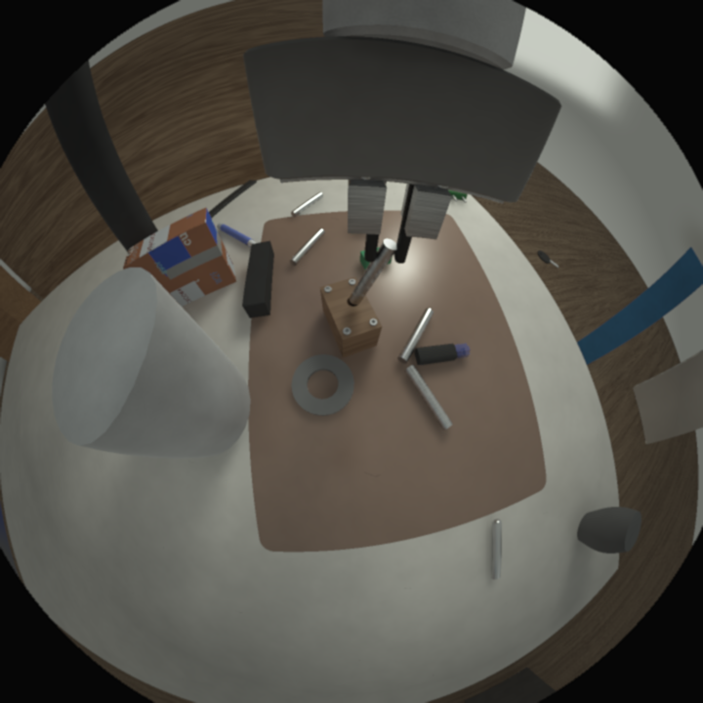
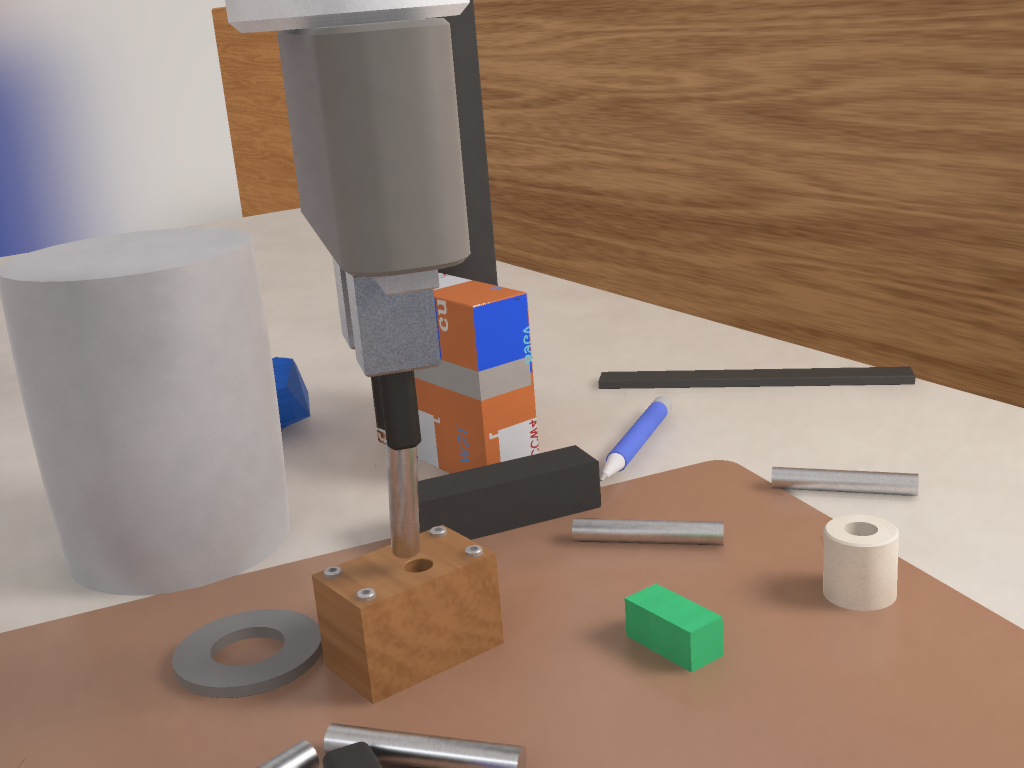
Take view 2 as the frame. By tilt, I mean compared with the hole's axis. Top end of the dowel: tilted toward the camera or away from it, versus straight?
Toward

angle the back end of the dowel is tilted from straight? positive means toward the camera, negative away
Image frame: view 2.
+18°

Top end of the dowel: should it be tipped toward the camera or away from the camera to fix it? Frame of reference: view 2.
away

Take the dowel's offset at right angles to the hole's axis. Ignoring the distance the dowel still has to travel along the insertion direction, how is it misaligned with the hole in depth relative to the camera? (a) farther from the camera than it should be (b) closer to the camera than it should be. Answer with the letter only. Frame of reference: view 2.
b

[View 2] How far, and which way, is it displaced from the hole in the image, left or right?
3.6 mm left

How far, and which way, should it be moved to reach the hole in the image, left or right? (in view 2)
3.6 mm right

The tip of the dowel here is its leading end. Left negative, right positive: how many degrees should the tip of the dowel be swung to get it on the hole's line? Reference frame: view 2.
3°

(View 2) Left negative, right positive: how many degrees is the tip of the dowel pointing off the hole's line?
-3°

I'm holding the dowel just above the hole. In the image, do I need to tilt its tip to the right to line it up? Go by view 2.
Yes
